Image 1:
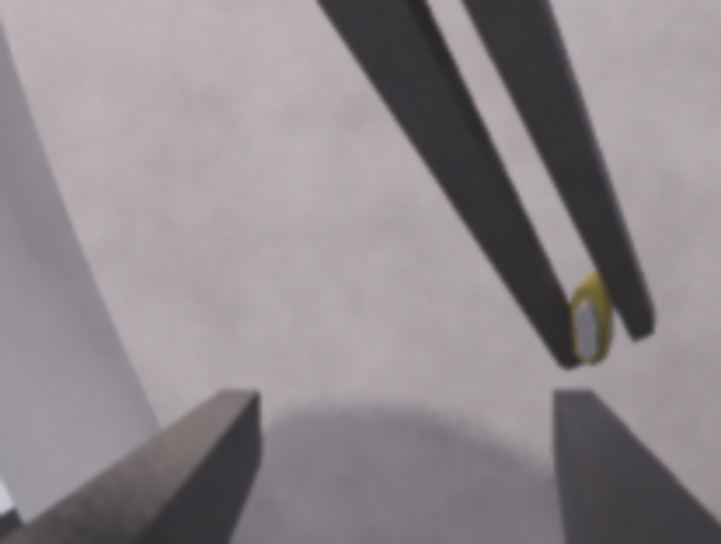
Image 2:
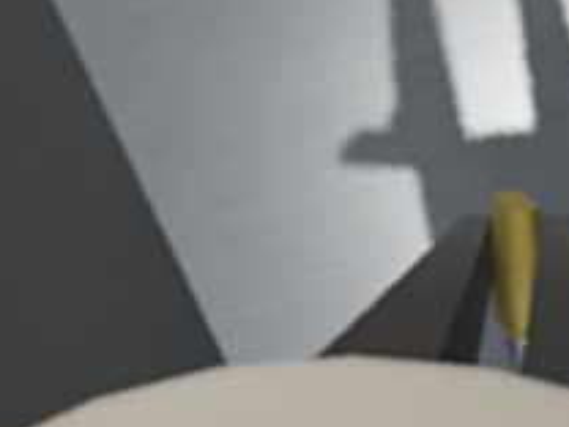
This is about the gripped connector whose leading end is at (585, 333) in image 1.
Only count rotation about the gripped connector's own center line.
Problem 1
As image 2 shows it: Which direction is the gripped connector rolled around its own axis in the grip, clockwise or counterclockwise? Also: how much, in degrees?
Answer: counterclockwise, 21.8°
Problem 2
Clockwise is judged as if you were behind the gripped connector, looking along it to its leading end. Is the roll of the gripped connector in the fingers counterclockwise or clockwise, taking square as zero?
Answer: counterclockwise
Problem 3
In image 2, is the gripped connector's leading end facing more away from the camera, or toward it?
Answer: away
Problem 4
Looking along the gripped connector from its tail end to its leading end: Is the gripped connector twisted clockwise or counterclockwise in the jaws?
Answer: counterclockwise
